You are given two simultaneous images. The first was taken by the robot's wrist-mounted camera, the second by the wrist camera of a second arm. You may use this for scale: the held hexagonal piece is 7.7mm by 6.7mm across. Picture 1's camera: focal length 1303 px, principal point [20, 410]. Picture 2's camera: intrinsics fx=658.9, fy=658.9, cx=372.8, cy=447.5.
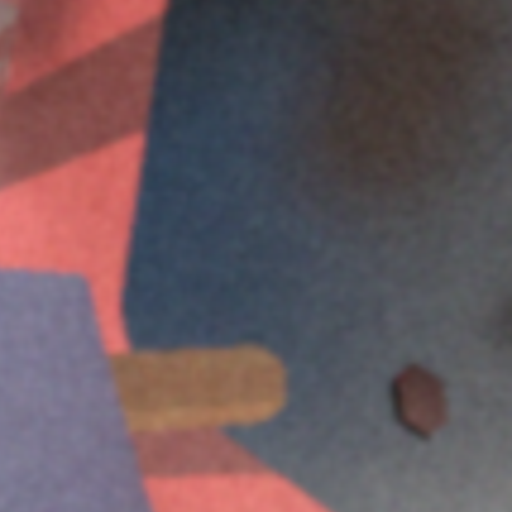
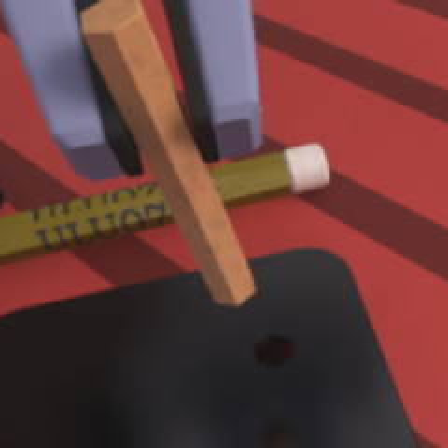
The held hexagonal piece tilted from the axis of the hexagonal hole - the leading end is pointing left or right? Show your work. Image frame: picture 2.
Leading end at [234, 289]
30 mm back along its center line: [159, 123]
If it were straight, that would be at [181, 108]
The difference has a component of 24.5 px left
At about 8.03 px/mm, that's 24.5 / 8.03 = 3.1 mm
Its tail end leans asin(3.1 / 30) = 6° that way, so its leading end points right
Final answer: Right

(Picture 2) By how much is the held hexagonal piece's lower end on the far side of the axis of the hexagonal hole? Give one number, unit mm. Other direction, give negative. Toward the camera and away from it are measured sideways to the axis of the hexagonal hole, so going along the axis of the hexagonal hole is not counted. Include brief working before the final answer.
Picture 2: leading end at [234, 289], hexagonal hole at [273, 350]
Picture 1: leading end at [264, 384], hexagonal hole at [418, 401]
Let g be the gap along the axis, d the offset away from picture 2's camera, and s the offset to the right in picture 2
s ≈ -3.9 mm
In picture 2 it looks 11.0 mm out along the axis: 0.71 g + 0.71 d + 0.01 s = 11.0
In picture 1 it looks 14.3 mm out along the axis: 0.68 g - 0.58 d + 0.44 s = 14.3
Solving: g = 19.9 mm, d = -4.3 mm
Final answer: -4.3

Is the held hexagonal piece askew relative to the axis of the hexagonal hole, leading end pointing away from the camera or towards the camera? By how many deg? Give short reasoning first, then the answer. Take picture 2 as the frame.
Leading end at [234, 289]
30 mm back along its center line: [159, 123]
If it were straight, that would be at [181, 108]
The difference has a component of 8.9 px towards the camera
At about 3.98 px/mm, that's 8.9 / 3.98 = 2.2 mm
Its tail end leans asin(2.2 / 30) = 4° that way, so its leading end points away from the camera
Final answer: Away, 4°

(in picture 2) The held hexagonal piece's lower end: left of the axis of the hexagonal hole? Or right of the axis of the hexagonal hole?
Left

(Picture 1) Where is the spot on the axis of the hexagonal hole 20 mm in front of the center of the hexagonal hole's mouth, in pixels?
[283, 435]

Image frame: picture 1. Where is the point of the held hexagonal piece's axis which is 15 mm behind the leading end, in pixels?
[145, 391]

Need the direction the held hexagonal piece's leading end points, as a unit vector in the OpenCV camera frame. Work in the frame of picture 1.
[0.87, -0.06, 0.50]

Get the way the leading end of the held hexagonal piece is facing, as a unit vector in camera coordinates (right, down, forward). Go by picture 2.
[0.13, 0.49, 0.86]

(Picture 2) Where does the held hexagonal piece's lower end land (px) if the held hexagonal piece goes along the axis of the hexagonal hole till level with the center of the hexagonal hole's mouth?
[258, 370]

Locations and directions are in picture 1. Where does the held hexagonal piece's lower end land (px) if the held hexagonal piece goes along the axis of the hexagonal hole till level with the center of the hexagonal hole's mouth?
[398, 354]
